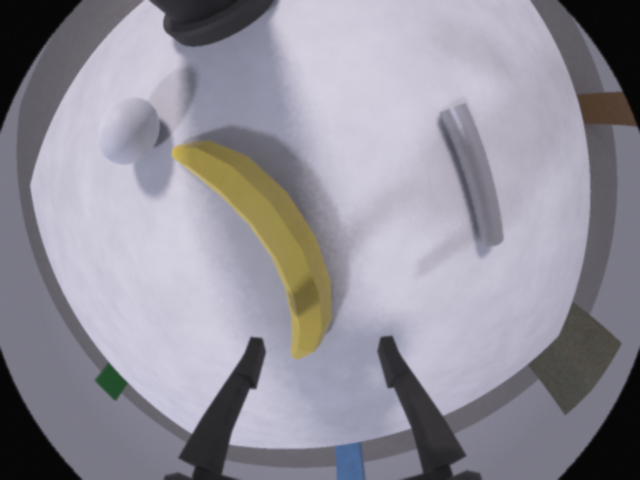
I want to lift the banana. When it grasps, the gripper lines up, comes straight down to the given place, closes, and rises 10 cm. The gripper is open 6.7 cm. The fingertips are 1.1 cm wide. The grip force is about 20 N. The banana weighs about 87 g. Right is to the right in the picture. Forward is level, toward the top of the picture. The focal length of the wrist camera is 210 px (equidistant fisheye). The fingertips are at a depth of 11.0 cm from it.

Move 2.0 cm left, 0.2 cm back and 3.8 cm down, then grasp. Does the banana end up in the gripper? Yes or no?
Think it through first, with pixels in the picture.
Open fingertips: (250, 308) and (339, 309)
Their height above the table: 0.5 cm
Way in: clear.
The fingers overlap it by 2.0 cm from their tips.
Width at the pads: 2.9 cm
Once gripped, the pads press on it about 5° from head-on.
Weight: about 87 g
Center of mass: (275, 253), 5.2 cm horizontally from the middle of where it's gripped
The pads can hold that.
Answer: Yes
